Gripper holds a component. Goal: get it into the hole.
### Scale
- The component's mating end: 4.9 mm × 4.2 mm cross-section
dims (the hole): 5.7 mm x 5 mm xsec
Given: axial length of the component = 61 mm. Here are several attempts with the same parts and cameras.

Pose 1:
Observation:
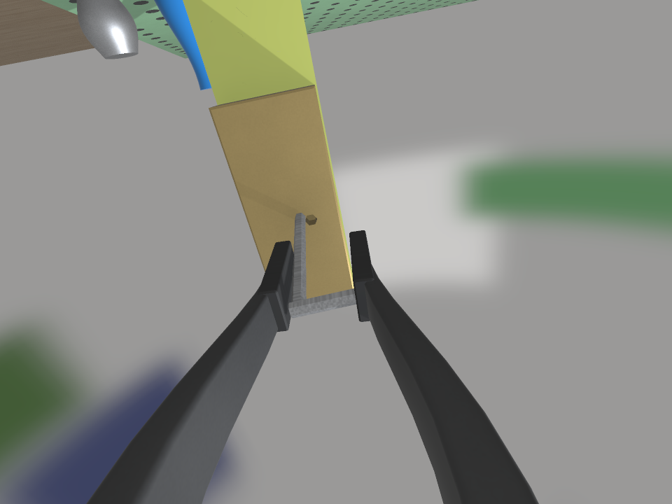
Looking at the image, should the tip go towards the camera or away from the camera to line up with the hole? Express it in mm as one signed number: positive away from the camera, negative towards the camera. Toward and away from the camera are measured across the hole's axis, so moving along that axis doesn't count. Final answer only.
1.4
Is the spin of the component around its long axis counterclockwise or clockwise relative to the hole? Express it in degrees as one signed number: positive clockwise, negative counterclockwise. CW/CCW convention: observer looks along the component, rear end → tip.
-2
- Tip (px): (300, 217)

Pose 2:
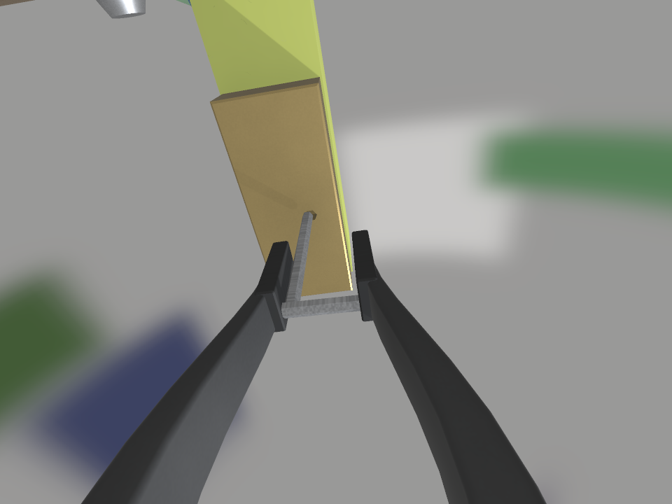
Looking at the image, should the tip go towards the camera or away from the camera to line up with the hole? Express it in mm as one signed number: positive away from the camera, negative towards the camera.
1.0
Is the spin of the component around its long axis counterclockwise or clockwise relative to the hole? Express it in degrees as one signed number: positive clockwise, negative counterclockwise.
0
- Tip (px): (307, 215)

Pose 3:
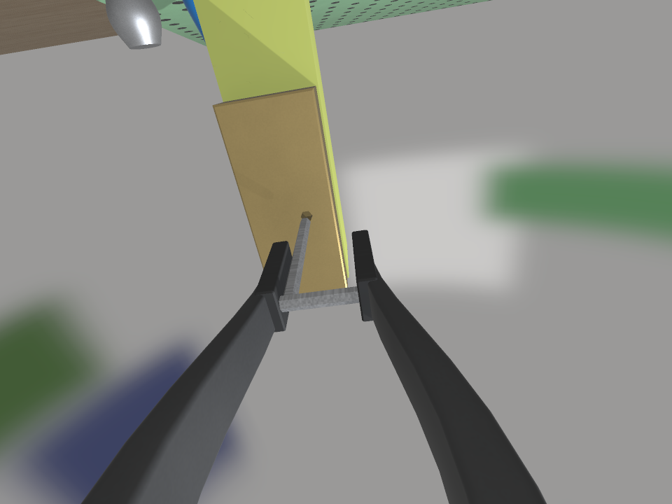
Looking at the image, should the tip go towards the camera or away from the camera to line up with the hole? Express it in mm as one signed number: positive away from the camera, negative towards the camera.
0.0
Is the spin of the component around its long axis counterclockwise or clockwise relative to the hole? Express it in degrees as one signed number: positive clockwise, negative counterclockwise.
0
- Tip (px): (305, 222)

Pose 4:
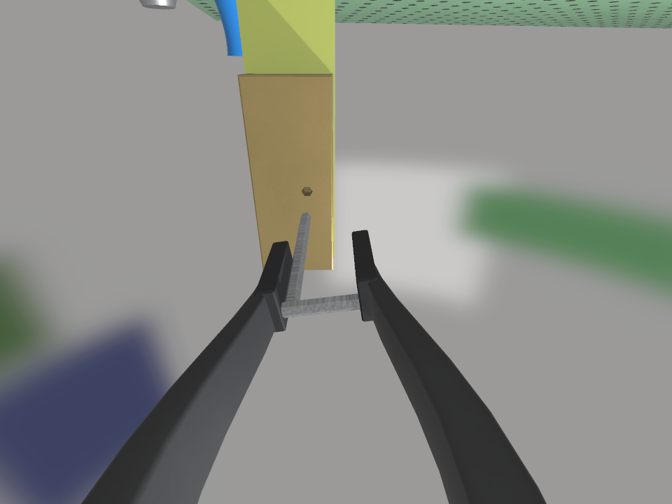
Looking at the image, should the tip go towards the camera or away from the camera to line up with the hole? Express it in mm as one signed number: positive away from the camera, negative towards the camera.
-2.3
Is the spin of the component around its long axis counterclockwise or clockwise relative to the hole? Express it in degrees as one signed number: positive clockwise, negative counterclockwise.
-9
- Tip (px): (306, 216)

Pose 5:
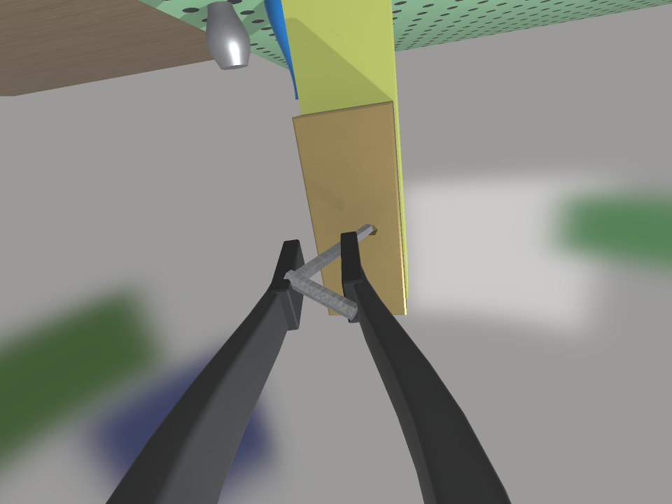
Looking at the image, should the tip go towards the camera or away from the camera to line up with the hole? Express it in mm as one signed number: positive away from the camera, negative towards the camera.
2.5
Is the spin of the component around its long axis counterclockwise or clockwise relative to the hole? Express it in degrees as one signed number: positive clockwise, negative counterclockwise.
22
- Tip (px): (368, 228)

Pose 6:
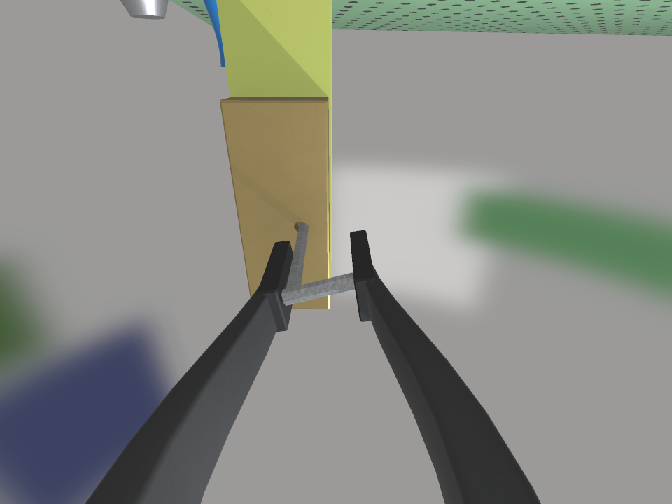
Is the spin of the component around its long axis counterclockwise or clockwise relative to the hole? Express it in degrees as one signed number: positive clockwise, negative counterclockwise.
-15
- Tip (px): (303, 227)

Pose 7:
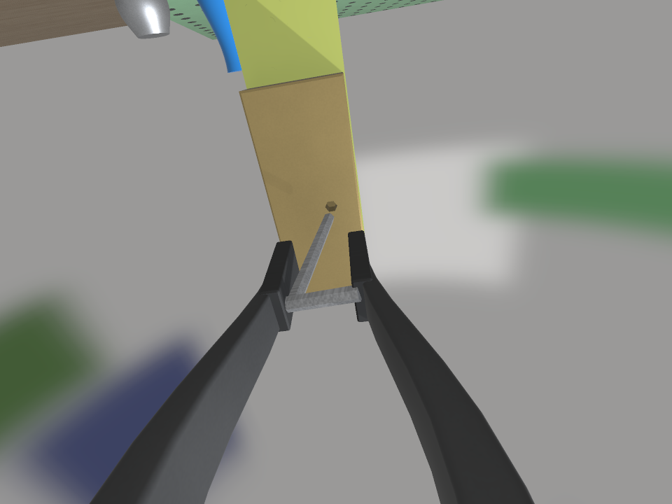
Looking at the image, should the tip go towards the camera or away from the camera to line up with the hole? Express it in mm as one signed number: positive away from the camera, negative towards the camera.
-2.6
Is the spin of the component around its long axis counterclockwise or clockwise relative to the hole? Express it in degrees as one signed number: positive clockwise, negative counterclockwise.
-10
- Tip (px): (329, 217)

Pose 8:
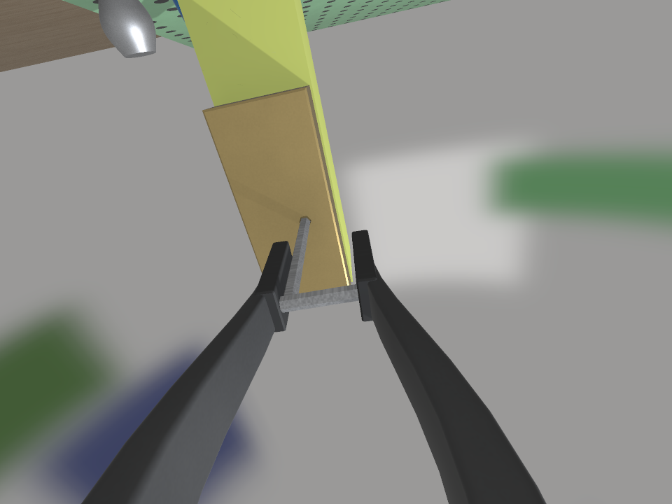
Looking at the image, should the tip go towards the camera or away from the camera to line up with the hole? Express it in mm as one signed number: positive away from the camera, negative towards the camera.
-0.2
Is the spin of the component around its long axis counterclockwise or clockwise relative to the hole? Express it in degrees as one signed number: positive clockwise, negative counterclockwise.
0
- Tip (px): (305, 221)
